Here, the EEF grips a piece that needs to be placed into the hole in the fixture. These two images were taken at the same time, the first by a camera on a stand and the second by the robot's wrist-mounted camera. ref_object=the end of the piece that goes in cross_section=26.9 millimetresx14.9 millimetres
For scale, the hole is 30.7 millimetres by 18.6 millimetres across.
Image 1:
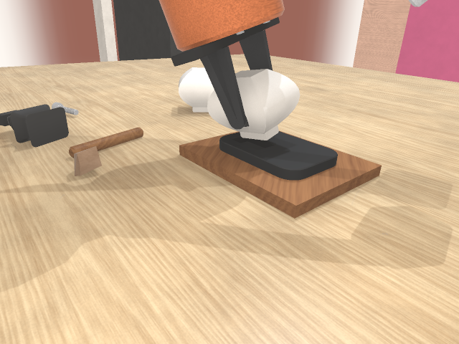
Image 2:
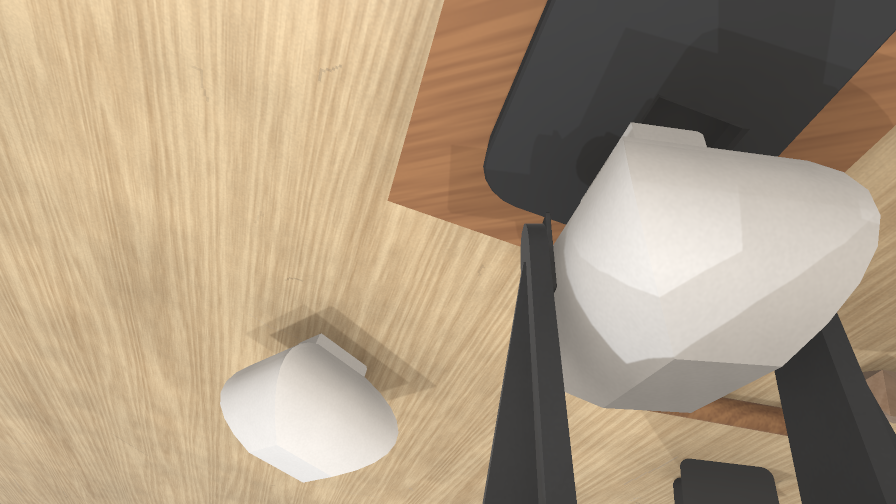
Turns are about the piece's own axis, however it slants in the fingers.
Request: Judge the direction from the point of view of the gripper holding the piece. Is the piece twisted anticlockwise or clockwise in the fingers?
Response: Clockwise

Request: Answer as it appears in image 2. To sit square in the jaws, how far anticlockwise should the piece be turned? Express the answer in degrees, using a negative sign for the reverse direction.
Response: 10

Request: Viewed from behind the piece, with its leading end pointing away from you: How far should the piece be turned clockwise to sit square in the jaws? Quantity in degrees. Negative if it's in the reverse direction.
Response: -10

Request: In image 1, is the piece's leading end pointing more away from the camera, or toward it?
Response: Away

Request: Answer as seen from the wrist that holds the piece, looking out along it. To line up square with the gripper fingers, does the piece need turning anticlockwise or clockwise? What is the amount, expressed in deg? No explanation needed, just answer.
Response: Anticlockwise, 10°
